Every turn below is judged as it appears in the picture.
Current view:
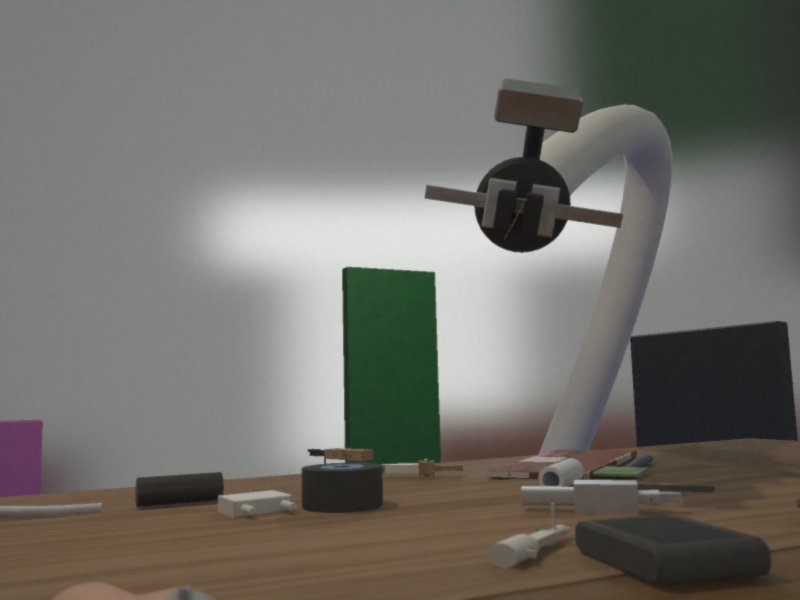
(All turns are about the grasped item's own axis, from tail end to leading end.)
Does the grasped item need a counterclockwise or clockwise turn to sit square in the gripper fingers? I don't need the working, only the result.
counterclockwise
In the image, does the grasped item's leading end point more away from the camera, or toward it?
toward
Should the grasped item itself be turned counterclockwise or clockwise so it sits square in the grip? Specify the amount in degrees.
counterclockwise, 19.1°
